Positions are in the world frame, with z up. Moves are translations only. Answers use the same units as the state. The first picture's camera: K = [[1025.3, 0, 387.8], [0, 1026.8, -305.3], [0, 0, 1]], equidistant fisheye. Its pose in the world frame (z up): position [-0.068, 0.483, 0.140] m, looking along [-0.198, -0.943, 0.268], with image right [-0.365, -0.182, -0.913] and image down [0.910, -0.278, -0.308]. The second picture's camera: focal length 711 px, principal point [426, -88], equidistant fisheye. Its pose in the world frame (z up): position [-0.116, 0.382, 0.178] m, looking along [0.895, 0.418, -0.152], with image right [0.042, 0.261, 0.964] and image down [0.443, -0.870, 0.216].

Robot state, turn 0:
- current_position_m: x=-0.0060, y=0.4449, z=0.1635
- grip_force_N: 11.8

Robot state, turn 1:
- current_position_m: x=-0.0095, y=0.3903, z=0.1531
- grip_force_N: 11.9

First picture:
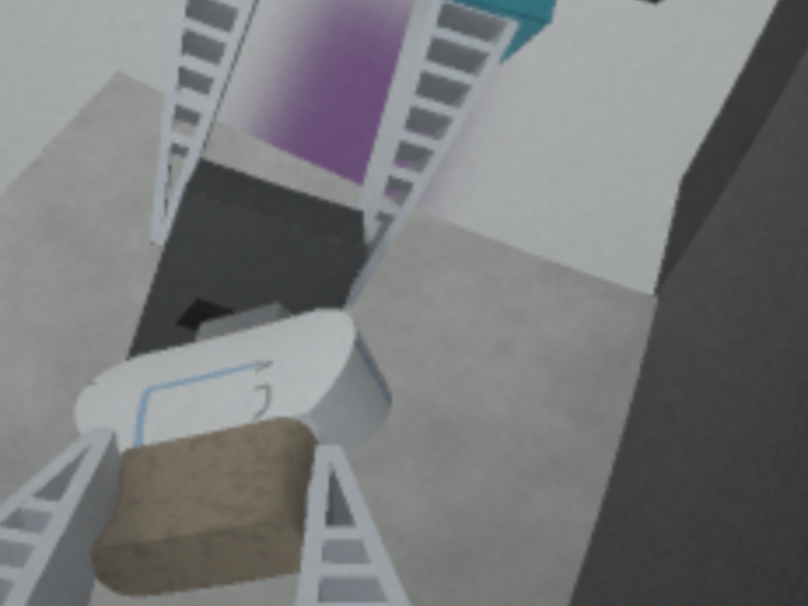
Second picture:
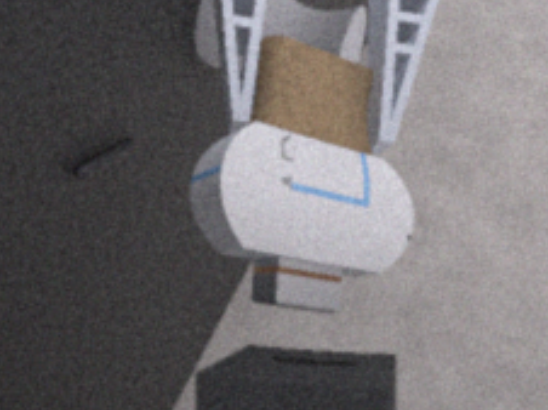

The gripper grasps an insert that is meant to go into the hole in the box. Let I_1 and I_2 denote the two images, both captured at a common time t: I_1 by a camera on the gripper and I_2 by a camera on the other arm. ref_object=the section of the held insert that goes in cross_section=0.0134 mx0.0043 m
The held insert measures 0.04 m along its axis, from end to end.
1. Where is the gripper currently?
x=-0.0095, y=0.3903, z=0.1531
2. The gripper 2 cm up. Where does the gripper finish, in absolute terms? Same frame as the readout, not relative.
x=-0.0095, y=0.3903, z=0.1731
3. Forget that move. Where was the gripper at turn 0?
x=-0.0060, y=0.4449, z=0.1635
